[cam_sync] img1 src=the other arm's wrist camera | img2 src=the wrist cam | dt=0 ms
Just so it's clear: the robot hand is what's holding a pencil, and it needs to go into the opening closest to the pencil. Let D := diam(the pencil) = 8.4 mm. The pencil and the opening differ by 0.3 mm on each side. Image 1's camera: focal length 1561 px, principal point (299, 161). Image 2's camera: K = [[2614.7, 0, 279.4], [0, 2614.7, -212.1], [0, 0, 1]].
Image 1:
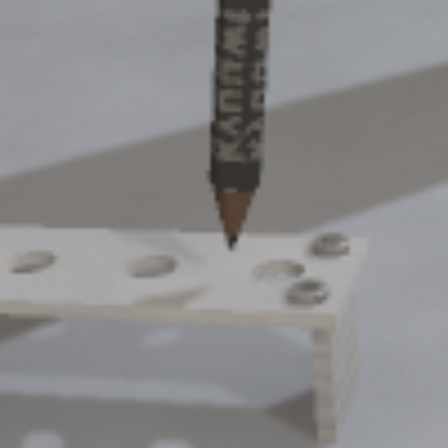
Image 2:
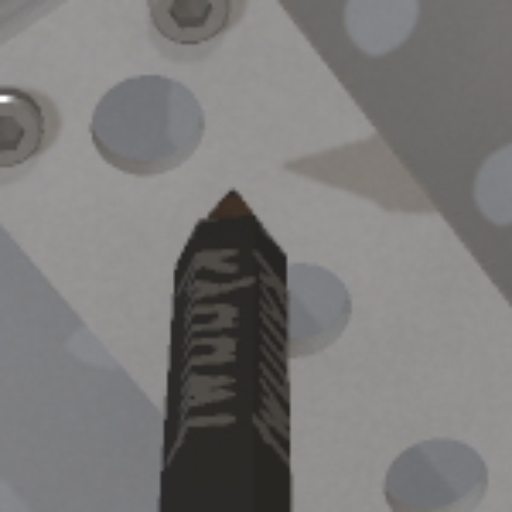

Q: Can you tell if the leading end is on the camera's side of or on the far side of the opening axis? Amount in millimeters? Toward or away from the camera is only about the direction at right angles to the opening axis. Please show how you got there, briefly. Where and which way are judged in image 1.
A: Image 1: leading end at (231, 248), opening at (276, 271)
Image 2: leading end at (232, 194), opening at (147, 125)
Let g be the gap along the axis, d the offset away from image 1's camera, and s the offset to the right in image 1
s ≈ -7.1 mm
In image 1 it looks 4.2 mm out along the axis: 0.91 g + 0.42 d + 0.01 s = 4.2
In image 2 it looks 5.8 mm across the axis (right is positive): -0.73 d - 0.69 s = 5.8
Solving: g = 5.3 mm, d = -1.2 mm
Final answer: Camera's side, 1.2 mm
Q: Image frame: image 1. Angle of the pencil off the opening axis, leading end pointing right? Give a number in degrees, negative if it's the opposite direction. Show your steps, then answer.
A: Leading end at (231, 248)
30 mm back along its center line: (240, 69)
If it were straight, that would be at (216, 71)
The difference has a component of 23.6 px right
At about 6.48 px/mm, that's 23.6 / 6.48 = 3.6 mm
Its rear end leans asin(3.6 / 30) = 7° that way, so its leading end points left
Final answer: -7
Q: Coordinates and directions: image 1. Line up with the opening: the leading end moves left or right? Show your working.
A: Leading end at (231, 248), opening at (276, 271)
Gap along the axis ≈ 5.3 mm
Pushed straight in, it lands at (233, 278)
Its miss has a component of 43.6 px left
Scale that way ≈ 6.15 px/mm
Offset = 43.6 / 6.15 = 7.1 mm
Final answer: Right
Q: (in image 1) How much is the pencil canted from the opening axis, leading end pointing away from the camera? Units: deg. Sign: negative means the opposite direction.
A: -1
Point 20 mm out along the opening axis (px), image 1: (268, 157)
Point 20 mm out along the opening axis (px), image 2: (166, 256)
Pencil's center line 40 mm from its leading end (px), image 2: (225, 475)
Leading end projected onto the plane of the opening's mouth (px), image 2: (226, 161)
